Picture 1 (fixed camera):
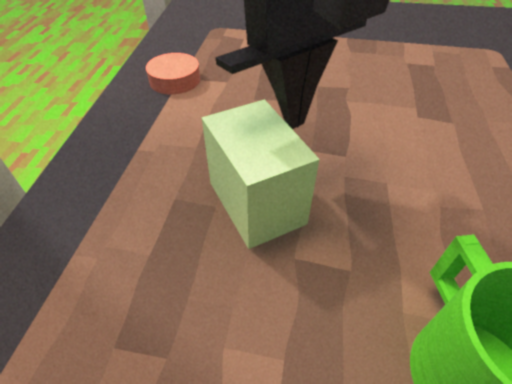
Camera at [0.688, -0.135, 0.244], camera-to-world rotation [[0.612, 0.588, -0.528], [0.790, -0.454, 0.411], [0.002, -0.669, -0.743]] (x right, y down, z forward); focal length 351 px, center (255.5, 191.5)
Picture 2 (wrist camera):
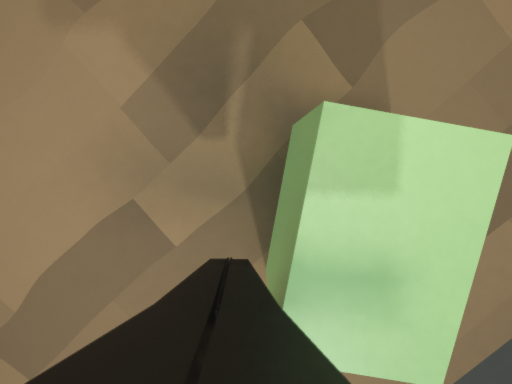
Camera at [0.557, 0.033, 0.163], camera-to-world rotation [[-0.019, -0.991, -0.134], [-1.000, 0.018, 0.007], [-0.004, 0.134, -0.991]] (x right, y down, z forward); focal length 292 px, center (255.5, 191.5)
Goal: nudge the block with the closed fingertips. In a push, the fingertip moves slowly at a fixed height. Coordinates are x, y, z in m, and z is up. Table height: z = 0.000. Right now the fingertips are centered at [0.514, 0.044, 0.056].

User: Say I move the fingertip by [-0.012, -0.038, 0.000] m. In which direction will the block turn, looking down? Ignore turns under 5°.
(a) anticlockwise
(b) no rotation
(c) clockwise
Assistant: a

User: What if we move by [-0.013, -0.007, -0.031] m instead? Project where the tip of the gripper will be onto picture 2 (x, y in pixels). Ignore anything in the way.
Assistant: [250, 266]

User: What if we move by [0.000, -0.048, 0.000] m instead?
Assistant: [356, 264]
